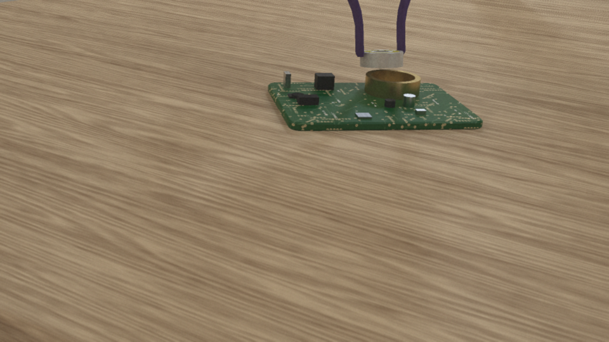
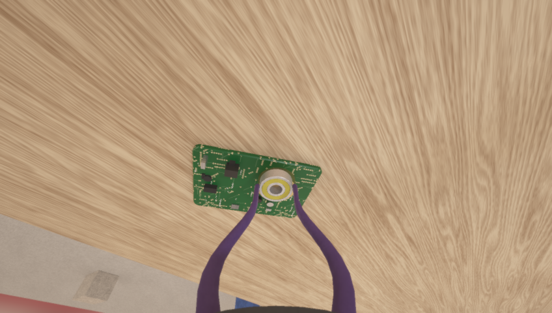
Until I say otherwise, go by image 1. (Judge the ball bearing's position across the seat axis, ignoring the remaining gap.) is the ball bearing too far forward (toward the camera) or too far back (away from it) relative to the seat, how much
too far back, 10 mm
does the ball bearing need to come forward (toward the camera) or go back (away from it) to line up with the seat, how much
forward, 10 mm
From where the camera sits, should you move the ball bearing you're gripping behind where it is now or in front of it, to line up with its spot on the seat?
In front
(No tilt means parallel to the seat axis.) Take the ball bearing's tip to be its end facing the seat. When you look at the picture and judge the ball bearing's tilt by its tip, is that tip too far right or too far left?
The tip is too far right.
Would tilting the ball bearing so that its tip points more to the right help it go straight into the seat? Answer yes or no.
no
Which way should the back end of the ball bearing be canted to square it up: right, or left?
It should be canted right.
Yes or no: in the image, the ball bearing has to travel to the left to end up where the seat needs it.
No
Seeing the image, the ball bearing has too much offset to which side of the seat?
The left
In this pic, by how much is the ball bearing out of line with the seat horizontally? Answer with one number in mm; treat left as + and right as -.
+7 mm
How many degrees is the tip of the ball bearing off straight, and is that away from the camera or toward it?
8°, toward the camera
